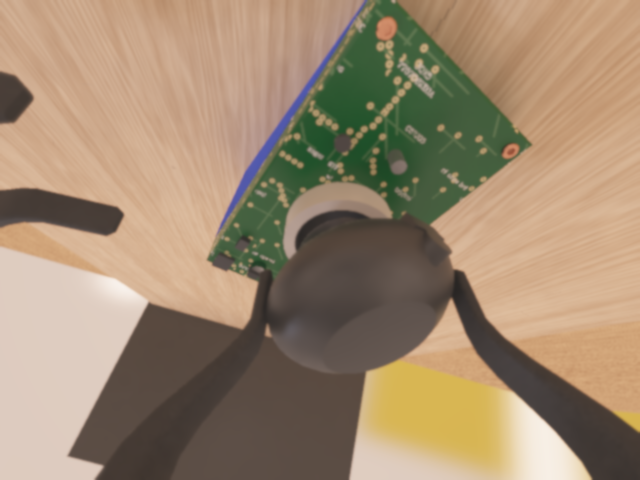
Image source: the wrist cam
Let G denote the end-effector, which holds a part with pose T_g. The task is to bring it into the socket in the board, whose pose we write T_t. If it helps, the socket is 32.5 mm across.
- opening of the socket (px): (339, 245)
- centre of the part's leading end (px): (337, 250)
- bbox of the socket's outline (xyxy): [297, 212, 382, 273]
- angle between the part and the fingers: 16.3°
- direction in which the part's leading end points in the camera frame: [-0.27, -0.62, 0.74]
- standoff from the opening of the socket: 5 mm
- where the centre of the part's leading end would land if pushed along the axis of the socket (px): (337, 242)
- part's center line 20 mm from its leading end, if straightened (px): (339, 295)
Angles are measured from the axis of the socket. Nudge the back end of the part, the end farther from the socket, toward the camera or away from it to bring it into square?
Away from it
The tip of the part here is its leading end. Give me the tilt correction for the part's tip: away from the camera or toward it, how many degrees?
Toward the camera, 1.6°
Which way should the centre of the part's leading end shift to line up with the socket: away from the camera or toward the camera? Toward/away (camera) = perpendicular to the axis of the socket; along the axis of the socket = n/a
away
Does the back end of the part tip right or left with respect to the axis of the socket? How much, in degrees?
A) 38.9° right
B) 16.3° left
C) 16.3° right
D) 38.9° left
C
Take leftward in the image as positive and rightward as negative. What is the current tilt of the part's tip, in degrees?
16.3°
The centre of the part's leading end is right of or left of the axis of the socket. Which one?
left
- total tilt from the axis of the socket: 16.4°
